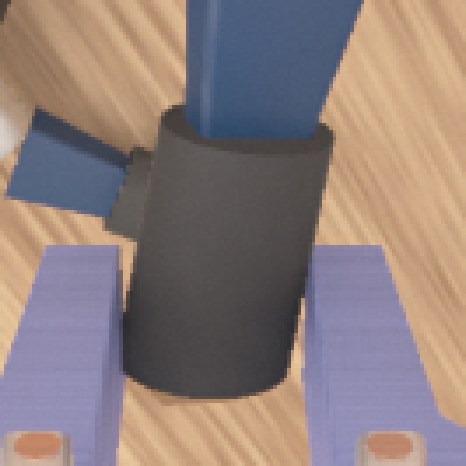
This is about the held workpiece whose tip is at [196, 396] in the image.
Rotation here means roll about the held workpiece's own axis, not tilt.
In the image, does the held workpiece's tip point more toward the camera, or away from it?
Away
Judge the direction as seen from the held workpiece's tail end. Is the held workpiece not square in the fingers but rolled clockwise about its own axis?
No
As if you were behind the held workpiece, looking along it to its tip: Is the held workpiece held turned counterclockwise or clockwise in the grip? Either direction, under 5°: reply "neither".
Counterclockwise
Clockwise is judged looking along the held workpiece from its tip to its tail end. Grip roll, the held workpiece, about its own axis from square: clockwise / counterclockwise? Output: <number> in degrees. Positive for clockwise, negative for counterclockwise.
+21
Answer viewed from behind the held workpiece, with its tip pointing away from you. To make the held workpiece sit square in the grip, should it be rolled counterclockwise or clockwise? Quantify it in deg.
21° clockwise
